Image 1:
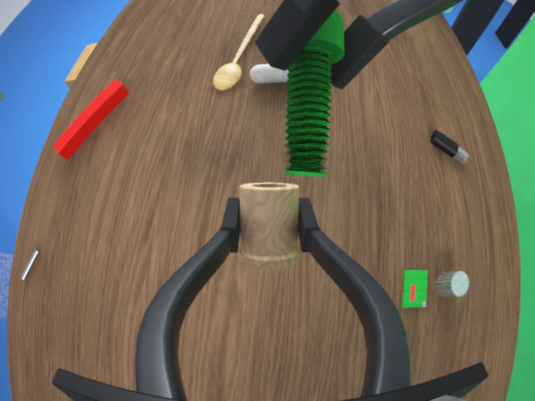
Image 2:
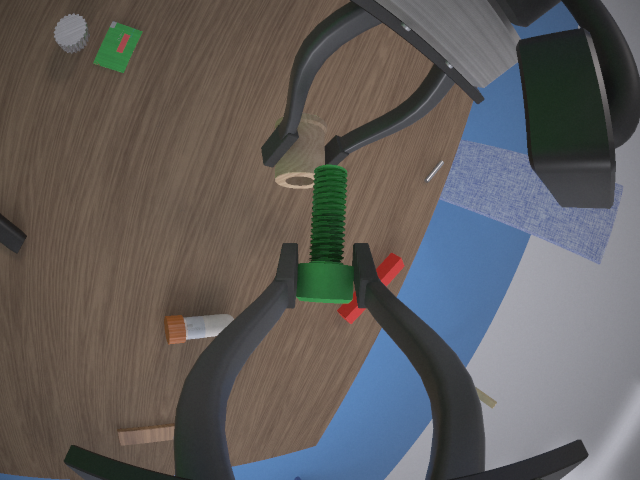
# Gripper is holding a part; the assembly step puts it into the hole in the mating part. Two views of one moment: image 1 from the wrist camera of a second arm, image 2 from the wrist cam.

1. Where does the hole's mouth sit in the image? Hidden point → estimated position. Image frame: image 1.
[269, 185]
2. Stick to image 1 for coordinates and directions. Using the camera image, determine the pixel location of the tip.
[305, 174]
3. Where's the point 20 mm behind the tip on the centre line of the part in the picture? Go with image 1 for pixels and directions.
[308, 117]
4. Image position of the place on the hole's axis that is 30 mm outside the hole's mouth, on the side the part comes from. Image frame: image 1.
[269, 125]
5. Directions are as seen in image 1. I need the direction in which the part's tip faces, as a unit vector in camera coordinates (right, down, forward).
[-0.05, 0.99, 0.15]
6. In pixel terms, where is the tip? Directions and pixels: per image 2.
[330, 170]
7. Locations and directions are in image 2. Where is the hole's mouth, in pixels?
[299, 181]
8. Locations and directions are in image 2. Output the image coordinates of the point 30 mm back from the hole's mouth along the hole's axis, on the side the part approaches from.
[299, 230]
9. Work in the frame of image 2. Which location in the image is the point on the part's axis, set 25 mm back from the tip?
[328, 222]
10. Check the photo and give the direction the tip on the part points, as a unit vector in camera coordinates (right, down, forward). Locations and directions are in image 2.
[0.06, -0.99, 0.15]
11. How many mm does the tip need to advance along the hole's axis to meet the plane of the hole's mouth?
8.2 mm
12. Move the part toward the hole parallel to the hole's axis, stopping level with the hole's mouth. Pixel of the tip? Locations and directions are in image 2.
[330, 154]
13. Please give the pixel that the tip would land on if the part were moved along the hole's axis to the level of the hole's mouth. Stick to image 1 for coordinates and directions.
[304, 198]
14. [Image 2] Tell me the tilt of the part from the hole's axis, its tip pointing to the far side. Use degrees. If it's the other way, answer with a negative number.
0.6
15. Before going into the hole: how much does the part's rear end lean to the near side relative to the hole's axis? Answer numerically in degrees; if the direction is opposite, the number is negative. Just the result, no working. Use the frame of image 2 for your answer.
0.6
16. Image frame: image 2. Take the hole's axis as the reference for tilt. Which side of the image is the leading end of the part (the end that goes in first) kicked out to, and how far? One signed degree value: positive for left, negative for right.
-3.1°
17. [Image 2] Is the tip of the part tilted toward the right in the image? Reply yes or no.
yes
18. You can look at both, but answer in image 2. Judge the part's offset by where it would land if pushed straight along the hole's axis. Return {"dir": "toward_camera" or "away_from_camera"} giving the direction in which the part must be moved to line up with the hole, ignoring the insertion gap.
{"dir": "away_from_camera"}
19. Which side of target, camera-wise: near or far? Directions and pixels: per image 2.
Near.
